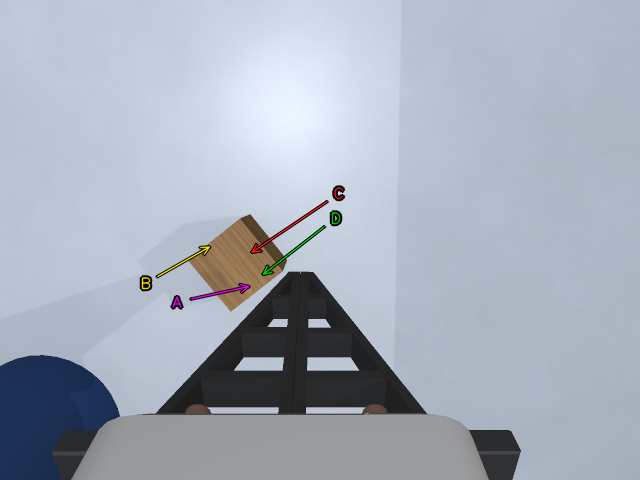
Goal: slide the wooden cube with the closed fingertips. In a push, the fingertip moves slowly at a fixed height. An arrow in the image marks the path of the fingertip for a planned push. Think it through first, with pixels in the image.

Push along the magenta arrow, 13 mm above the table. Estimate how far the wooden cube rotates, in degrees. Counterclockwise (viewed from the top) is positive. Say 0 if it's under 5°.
Center of mass: (241, 260)
Path: (190, 299) to (248, 286)
Looking along the push, its line passes 15 mm right of the center of mass.
Pushing on the right turns it counterclockwise.
Answer: 38
